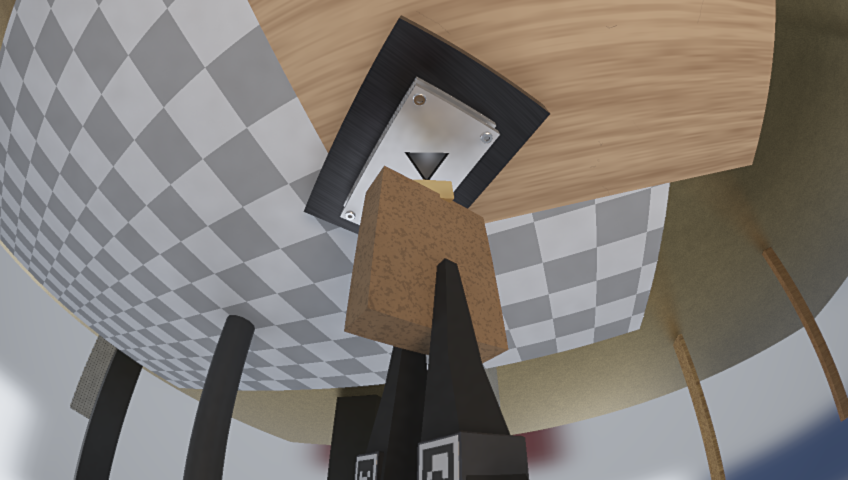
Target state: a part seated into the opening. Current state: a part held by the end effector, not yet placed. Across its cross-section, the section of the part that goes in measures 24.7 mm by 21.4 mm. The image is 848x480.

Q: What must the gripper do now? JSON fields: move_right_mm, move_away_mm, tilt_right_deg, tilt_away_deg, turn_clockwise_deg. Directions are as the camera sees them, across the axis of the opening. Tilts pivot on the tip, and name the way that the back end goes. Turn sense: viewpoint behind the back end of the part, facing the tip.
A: {"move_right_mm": 0.2, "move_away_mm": 0.0, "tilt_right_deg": -2, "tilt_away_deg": -2, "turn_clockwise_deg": -3}
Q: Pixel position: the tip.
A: (426, 190)
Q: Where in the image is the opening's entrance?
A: (426, 163)
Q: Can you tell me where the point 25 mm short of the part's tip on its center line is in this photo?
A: (427, 223)
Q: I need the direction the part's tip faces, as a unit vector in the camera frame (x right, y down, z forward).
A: [-0.02, -0.73, 0.69]
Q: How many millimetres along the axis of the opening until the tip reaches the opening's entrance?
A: 26.9 mm
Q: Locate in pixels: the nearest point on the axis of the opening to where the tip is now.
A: (426, 190)
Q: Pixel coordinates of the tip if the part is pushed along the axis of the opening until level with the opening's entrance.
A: (426, 163)
